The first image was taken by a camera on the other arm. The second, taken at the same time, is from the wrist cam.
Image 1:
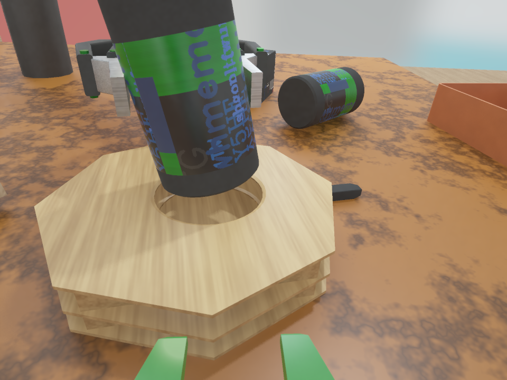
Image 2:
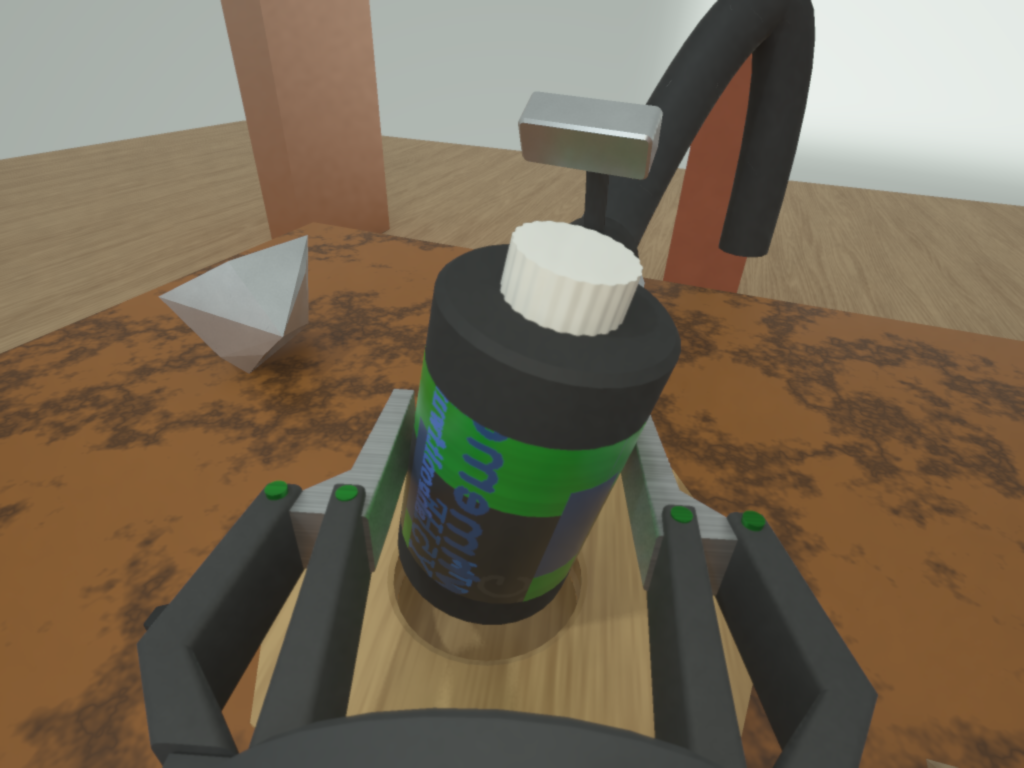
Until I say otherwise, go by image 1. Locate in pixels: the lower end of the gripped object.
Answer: (211, 172)
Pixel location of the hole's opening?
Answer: (209, 190)
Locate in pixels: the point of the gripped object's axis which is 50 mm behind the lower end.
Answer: (189, 87)
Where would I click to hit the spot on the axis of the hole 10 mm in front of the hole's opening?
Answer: (208, 176)
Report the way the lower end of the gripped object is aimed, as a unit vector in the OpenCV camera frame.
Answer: [0.16, 0.85, 0.50]
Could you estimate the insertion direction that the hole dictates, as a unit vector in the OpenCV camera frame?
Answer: [-0.04, 0.85, 0.52]
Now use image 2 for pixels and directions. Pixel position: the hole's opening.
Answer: (488, 567)
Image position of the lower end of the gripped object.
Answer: (484, 544)
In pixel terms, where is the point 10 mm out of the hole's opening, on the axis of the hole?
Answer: (488, 548)
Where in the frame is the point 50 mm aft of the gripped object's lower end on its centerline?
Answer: (517, 440)
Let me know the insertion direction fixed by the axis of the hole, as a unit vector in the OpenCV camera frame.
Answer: [-0.04, 0.83, 0.55]
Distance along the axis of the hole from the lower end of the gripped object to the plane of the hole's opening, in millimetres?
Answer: 12.1 mm
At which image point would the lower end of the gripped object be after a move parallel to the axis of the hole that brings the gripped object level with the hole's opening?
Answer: (484, 567)
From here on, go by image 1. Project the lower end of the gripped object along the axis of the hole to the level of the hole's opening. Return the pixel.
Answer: (211, 190)
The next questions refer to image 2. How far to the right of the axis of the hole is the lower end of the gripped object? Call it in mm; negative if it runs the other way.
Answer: -1.6
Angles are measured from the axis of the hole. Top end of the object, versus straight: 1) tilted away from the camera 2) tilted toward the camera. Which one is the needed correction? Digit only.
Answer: 1
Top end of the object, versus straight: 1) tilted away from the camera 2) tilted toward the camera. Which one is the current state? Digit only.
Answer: 2
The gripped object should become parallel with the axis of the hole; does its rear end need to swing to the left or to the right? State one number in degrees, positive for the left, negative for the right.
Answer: 10.3
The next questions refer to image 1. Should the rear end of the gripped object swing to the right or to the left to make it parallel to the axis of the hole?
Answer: Right
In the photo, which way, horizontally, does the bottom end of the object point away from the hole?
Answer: Right
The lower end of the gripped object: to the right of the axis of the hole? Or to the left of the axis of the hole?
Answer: Right
